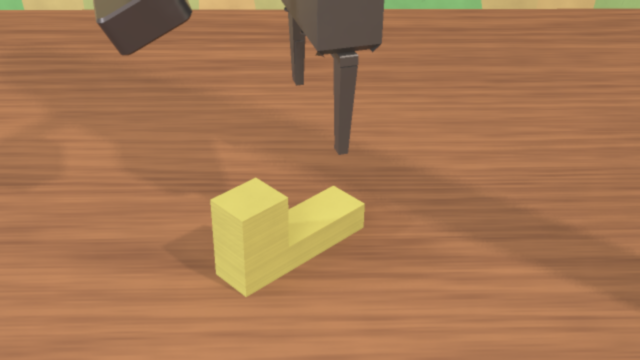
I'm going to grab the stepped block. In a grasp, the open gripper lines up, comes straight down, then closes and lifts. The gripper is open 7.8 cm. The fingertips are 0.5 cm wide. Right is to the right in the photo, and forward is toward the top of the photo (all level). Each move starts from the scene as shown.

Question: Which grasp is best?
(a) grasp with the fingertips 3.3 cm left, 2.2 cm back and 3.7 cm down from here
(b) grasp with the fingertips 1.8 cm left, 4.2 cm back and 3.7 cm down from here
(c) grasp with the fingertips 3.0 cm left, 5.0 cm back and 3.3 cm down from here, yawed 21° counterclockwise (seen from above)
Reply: (c)
